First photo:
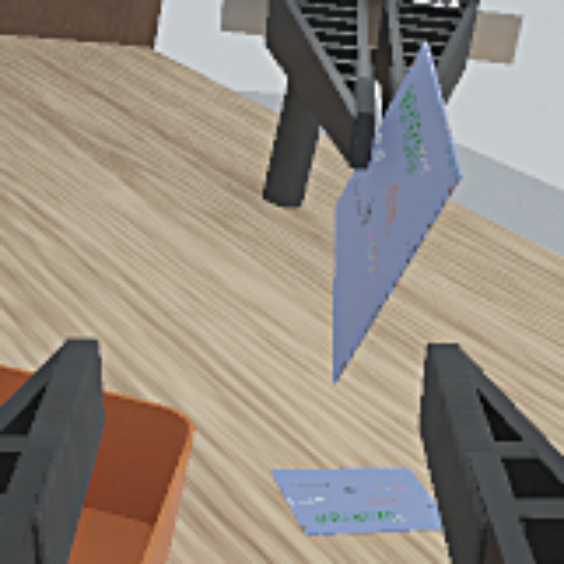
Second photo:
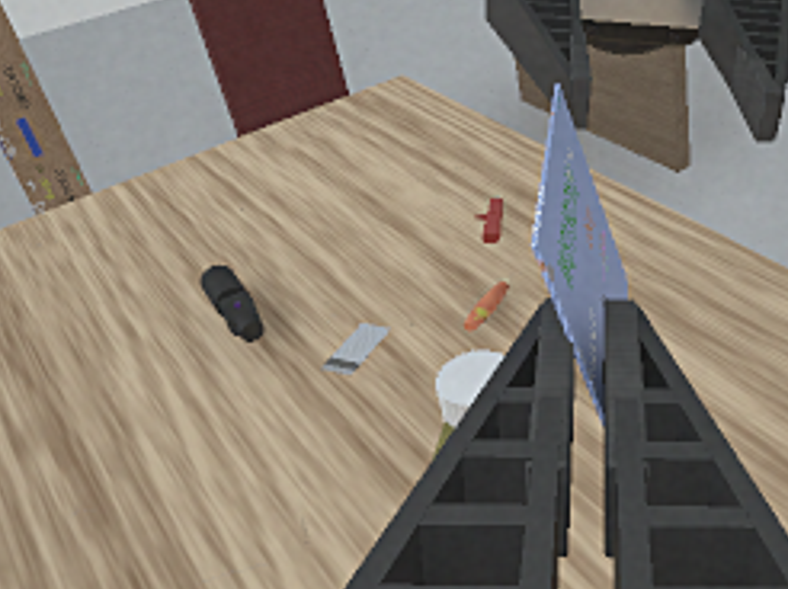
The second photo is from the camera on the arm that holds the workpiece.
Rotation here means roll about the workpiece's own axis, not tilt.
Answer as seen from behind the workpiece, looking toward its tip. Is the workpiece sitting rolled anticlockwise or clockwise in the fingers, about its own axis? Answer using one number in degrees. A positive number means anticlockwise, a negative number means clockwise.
18.8
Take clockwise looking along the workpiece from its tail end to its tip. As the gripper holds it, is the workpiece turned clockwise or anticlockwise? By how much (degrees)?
anticlockwise, 18.8°
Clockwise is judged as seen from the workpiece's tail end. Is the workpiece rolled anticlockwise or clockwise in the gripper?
anticlockwise
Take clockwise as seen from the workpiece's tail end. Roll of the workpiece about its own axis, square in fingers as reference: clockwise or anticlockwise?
anticlockwise
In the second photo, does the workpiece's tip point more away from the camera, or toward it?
away
